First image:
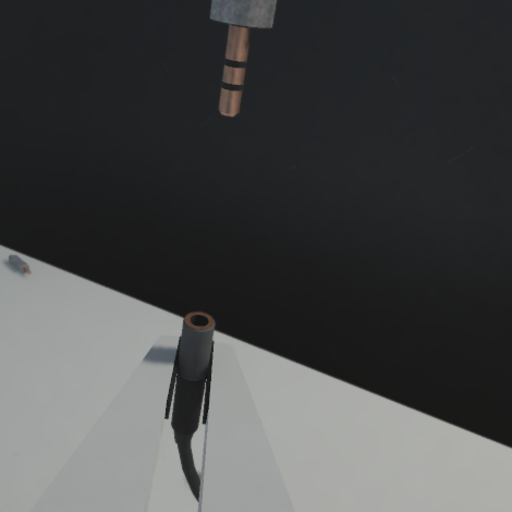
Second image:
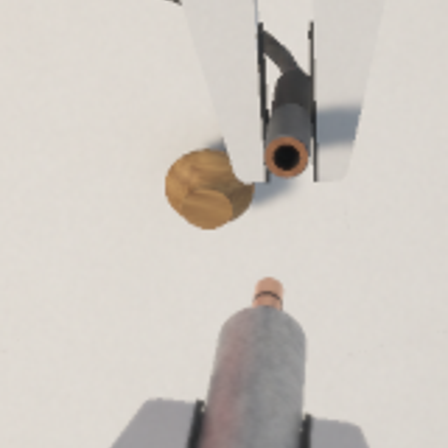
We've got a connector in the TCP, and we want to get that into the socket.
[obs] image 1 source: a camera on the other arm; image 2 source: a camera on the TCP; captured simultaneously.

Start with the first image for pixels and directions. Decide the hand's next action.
It's lined up and straight, so push it straight in.
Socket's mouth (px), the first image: [199, 320]
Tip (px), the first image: [228, 114]
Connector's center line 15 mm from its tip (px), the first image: [242, 15]
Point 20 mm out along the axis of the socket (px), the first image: [210, 240]
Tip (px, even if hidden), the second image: [269, 288]
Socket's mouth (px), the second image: [286, 157]
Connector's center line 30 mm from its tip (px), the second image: [252, 424]
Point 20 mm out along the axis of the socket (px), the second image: [279, 208]
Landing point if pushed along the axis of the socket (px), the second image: [286, 157]
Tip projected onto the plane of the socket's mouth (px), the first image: [199, 320]
